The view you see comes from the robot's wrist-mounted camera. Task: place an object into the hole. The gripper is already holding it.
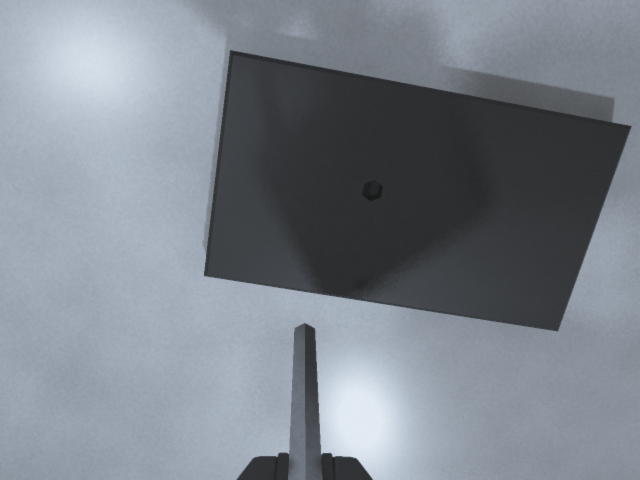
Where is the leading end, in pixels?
(304, 332)
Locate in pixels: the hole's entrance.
(372, 190)
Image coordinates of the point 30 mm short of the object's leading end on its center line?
(304, 458)
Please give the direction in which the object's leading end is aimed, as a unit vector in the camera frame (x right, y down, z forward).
[-0.02, -0.30, 0.95]
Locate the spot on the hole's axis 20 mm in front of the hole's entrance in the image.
(388, 211)
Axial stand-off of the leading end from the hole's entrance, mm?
Unclear from nearly end-on: probably 21 to 33 mm. A look from the side would settle it.
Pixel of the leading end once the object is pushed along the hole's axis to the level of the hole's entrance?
(304, 274)
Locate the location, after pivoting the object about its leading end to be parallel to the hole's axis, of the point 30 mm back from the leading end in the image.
(304, 458)
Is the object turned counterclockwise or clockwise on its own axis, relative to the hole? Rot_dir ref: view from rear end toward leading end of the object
counterclockwise
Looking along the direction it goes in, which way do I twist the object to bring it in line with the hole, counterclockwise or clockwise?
Twist it 9° clockwise.
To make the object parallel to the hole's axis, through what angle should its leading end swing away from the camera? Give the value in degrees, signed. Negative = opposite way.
0
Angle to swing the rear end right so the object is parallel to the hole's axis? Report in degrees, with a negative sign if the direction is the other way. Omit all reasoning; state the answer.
0
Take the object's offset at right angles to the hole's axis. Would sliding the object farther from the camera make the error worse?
Yes
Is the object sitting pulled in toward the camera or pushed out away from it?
Pushed out away from the camera, 14.9 mm.
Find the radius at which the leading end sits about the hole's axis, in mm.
24.2 mm
